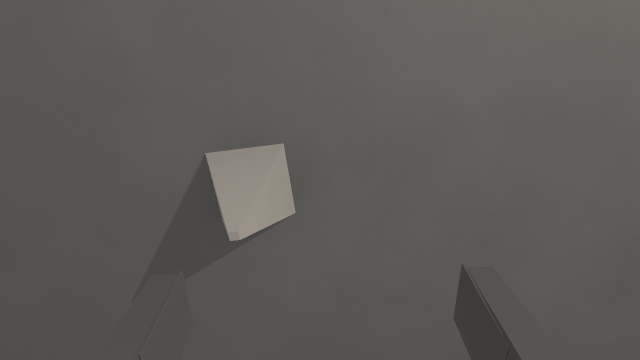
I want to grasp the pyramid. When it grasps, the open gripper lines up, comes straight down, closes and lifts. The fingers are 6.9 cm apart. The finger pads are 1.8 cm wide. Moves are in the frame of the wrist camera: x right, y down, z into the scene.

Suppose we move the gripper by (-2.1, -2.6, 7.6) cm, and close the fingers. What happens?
It's held firmly, and lifts cleanly.
